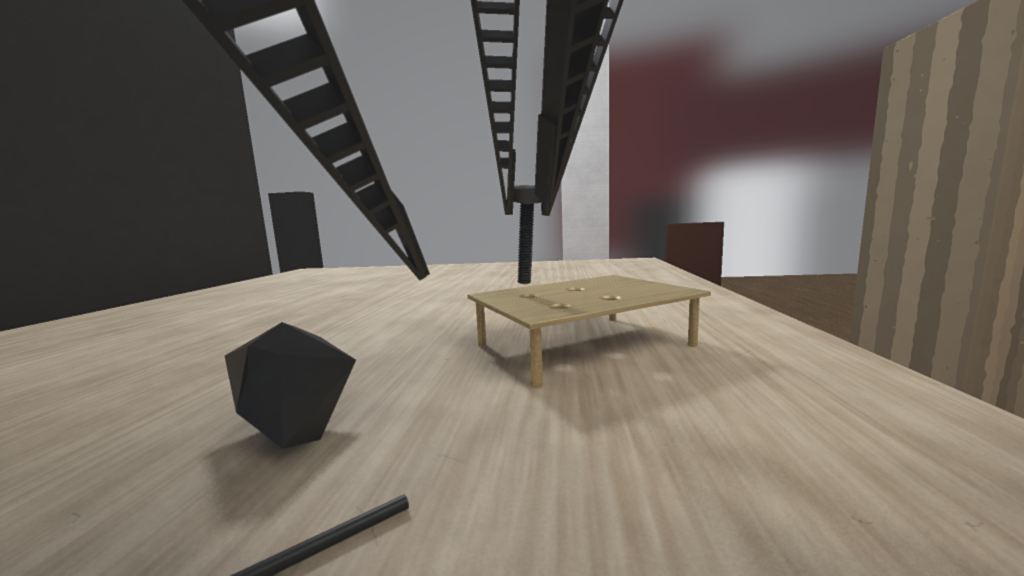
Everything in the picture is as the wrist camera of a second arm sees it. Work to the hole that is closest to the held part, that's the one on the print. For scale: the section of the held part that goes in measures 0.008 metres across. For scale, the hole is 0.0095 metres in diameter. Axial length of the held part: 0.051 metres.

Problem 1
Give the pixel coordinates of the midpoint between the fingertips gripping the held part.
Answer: (527, 211)
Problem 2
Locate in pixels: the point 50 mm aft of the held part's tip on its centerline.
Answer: (527, 189)
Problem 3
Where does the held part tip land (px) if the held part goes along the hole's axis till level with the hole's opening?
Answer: (524, 295)
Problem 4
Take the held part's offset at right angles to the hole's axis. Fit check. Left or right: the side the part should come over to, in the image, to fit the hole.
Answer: Right
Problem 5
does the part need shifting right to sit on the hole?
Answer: yes
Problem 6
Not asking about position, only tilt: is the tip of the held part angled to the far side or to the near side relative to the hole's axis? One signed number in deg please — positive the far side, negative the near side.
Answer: 10
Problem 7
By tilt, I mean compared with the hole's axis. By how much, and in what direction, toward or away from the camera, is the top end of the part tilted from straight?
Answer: 10° toward the camera
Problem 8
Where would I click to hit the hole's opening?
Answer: (529, 295)
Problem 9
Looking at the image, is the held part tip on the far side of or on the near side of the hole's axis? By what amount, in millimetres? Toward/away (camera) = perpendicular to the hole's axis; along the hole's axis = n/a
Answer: Unclear from this view: probably between 5.0 mm to the near side and 7.0 mm to the far side. I'd look again from closer, or from another side.
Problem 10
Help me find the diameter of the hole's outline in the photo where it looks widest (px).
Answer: 17 px
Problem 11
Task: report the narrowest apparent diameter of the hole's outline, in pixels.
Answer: 3 px
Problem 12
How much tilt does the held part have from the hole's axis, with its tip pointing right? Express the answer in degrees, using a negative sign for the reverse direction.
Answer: -4
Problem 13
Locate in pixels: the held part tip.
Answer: (524, 282)
